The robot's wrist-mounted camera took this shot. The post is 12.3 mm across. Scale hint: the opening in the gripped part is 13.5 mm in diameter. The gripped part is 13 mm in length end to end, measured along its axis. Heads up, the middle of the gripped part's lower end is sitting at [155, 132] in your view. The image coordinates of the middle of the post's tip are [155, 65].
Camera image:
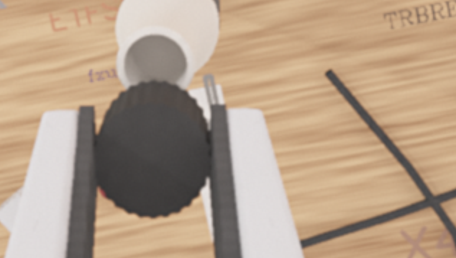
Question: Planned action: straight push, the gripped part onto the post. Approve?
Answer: Not yet. Swing the gripped part's back end 2 deg to the far side, pivoting on its leading end. Shift the gripped part 2.8 mm left and 10.4 mm to the near side. Then slide it straight on.
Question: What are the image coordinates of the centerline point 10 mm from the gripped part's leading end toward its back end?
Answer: [152, 153]
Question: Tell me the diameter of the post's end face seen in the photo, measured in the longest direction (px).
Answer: 78 px
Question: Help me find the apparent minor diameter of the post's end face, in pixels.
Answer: 76 px
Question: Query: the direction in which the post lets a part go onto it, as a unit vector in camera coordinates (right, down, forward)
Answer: [0.07, -0.14, 0.99]
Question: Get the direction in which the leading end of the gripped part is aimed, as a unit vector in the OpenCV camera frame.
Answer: [0.03, -0.11, 0.99]
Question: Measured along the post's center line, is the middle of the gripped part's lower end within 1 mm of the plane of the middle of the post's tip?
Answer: Yes
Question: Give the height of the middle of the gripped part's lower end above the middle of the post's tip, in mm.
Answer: 0.6 mm
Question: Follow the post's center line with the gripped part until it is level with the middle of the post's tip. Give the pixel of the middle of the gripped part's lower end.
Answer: [155, 131]
